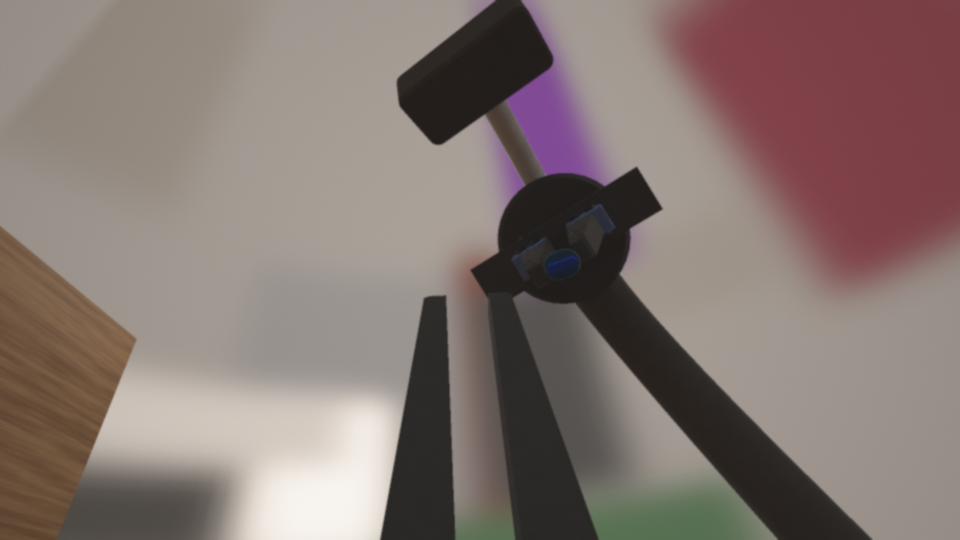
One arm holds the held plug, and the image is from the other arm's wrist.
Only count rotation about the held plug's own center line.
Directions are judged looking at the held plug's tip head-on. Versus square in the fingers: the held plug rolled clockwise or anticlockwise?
Clockwise
